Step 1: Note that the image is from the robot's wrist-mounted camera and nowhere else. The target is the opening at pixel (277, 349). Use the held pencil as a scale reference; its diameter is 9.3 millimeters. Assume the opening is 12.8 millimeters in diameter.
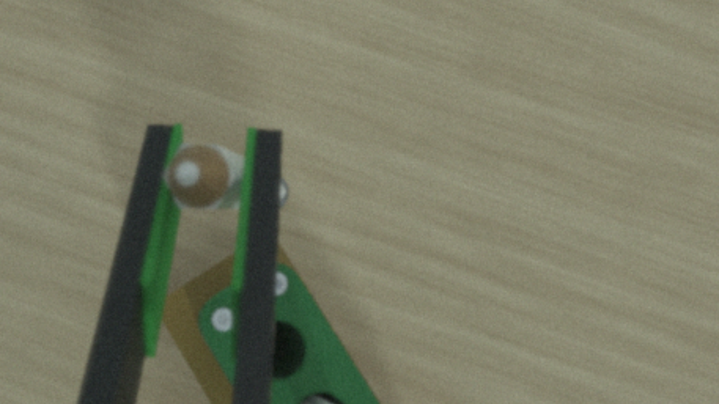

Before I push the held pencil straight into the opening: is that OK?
No. Swing the held pencil's rear end 10 deg right and 6 deg toward the top of the picture, pivoting on its leading end. Move the held pencil 1.3 mm right and 35.6 mm toward the bottom of the picture. Then guide it straight in.
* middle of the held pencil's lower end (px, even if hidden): x=269, y=191
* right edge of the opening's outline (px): x=305, y=349
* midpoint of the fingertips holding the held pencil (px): x=215, y=159
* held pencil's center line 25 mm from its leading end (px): x=260, y=189
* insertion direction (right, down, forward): [-0.02, 0.30, 0.95]
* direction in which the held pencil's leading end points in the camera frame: [0.14, 0.19, 0.97]
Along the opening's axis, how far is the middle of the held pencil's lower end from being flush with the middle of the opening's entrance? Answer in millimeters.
Hard to tell from nearly end-on: roughly 0 to 5 mm. A side view would settle it.
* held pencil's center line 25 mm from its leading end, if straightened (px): x=279, y=177
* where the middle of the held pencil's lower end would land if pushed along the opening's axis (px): x=269, y=192
